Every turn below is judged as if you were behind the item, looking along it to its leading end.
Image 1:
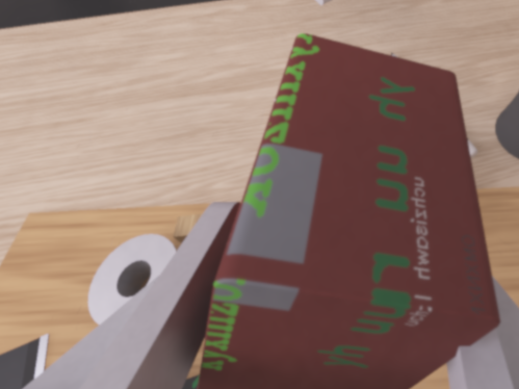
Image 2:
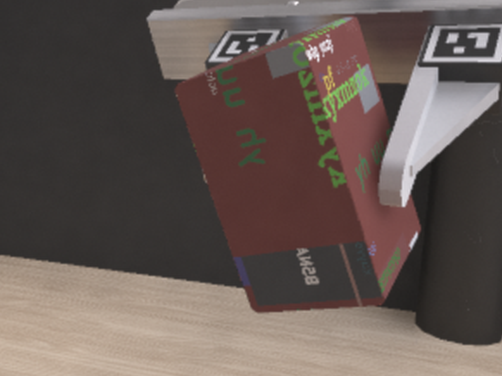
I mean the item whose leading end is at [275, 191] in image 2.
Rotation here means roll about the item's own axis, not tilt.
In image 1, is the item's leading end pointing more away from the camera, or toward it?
away
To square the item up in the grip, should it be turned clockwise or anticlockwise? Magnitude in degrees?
18 degrees anticlockwise
